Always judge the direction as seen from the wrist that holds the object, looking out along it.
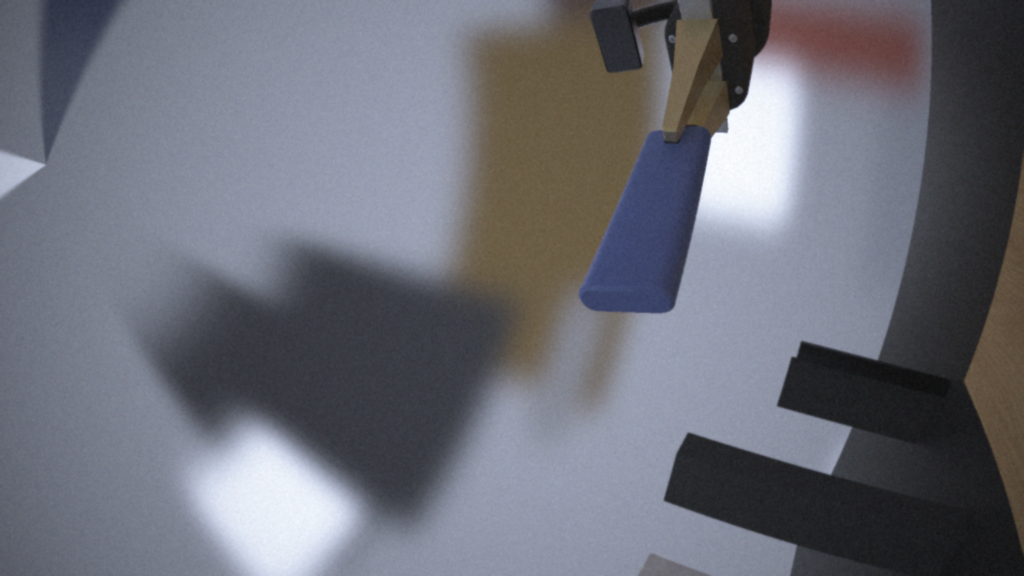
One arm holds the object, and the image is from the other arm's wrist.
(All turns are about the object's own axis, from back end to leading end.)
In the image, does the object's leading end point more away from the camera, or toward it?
toward
